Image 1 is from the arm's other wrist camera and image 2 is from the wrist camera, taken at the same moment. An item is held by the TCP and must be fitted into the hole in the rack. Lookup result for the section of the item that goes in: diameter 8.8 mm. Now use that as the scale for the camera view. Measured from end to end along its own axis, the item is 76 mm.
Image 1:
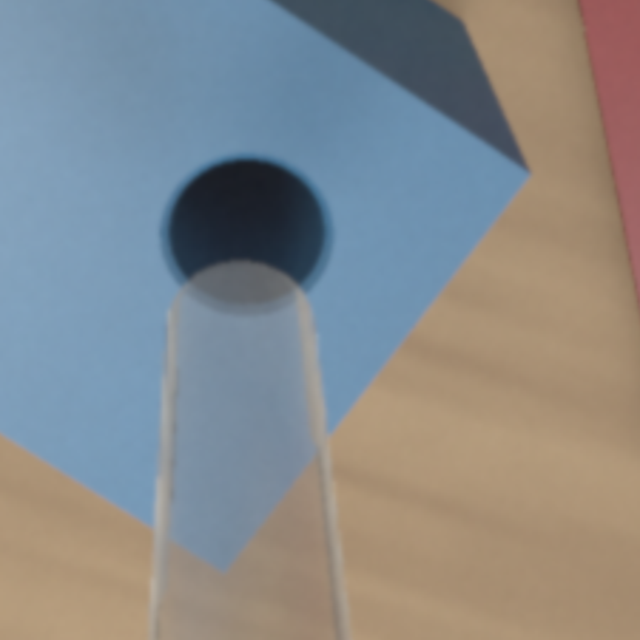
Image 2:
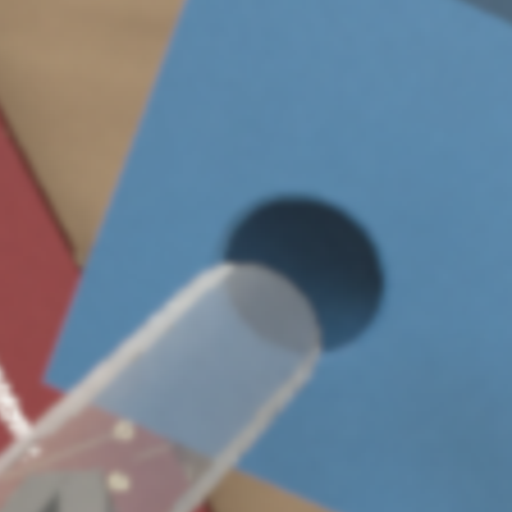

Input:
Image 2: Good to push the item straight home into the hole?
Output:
Yes. It's lined up and straight, so slide it straight in.

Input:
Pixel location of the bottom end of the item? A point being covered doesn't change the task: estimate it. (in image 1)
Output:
[240, 324]

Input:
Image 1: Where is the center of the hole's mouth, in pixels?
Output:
[246, 235]

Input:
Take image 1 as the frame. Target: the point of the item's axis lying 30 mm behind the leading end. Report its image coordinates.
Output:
[248, 606]

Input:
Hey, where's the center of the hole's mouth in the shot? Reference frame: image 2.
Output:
[301, 278]

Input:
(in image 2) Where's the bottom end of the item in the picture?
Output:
[251, 330]

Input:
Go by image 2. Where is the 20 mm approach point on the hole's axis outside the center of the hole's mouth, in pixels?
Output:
[209, 371]

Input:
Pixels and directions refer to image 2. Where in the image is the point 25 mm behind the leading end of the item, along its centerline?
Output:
[118, 465]

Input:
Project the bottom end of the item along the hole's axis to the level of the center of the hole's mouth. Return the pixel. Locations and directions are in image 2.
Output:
[308, 272]

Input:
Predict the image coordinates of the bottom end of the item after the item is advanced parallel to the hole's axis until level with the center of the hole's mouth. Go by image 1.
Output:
[237, 240]
